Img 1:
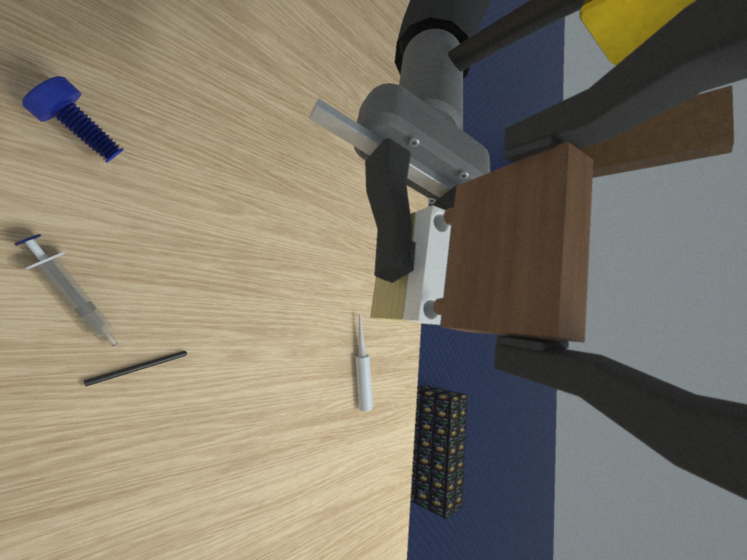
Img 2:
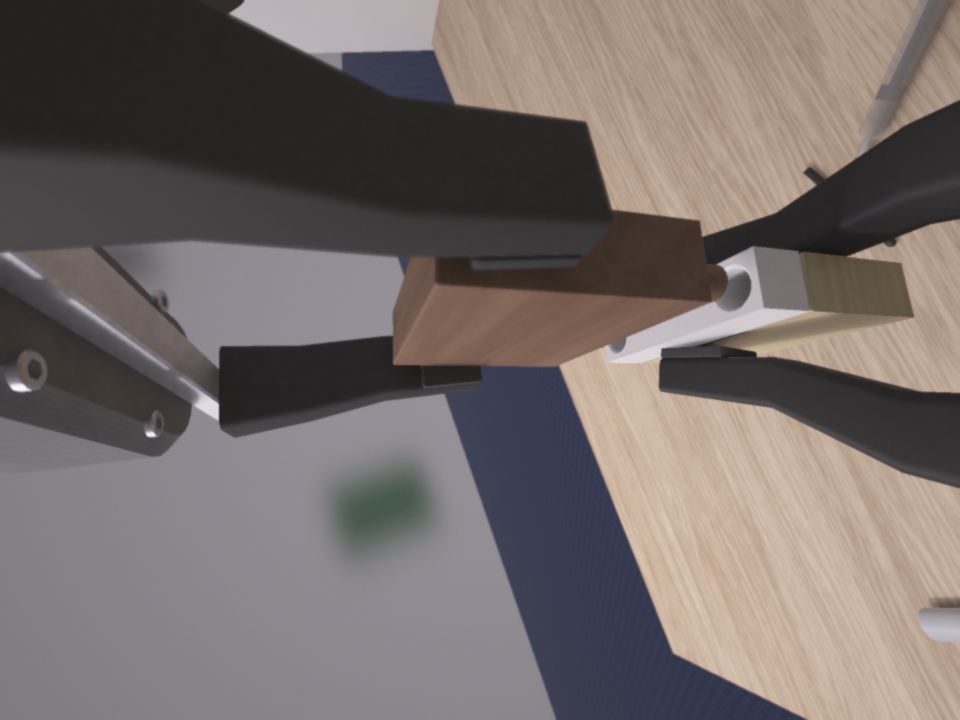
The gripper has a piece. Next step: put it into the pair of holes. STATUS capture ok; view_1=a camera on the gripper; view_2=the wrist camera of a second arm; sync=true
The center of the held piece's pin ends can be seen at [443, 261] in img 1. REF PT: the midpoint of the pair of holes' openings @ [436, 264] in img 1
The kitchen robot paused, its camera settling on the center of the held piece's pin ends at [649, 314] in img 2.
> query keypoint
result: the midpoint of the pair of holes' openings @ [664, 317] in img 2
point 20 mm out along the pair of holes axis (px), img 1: [471, 259]
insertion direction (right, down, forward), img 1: [-0.52, 0.06, 0.85]
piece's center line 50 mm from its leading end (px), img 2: [431, 303]
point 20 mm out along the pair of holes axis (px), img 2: [587, 313]
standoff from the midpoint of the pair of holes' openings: 0.48 cm
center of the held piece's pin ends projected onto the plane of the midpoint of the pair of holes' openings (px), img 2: [666, 315]
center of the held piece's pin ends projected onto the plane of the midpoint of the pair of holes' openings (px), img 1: [436, 262]
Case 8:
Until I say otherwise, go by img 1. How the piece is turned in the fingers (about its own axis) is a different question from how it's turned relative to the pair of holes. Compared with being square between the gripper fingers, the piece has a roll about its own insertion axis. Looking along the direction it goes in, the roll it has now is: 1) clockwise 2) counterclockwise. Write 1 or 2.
1
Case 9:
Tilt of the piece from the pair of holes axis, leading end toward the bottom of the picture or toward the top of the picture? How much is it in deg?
0°
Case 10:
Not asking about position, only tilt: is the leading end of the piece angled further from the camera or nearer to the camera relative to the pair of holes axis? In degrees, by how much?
0°
